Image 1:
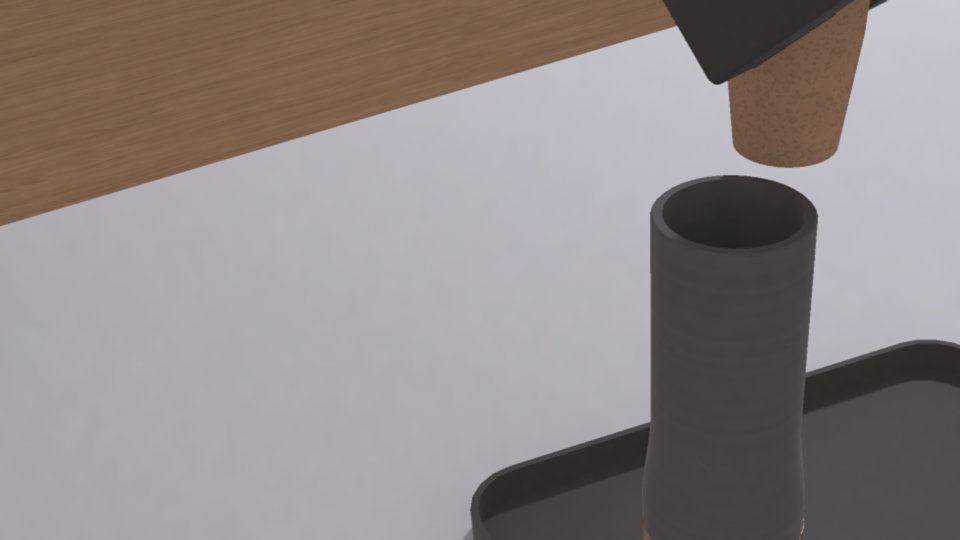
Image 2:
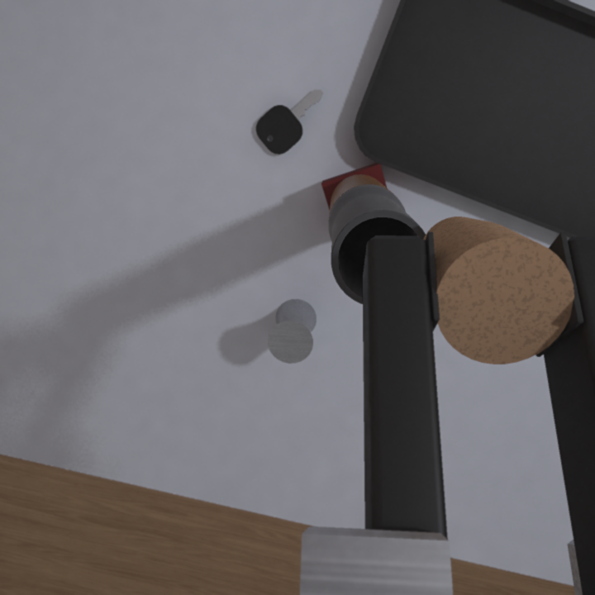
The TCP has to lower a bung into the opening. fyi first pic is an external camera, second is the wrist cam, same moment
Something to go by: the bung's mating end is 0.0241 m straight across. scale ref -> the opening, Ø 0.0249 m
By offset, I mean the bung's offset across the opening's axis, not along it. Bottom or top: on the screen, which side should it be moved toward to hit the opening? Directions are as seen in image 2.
bottom
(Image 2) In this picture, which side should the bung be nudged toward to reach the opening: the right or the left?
It should be nudged toward the left.
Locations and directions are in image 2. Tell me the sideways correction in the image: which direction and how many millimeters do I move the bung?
Left, 19.8 mm
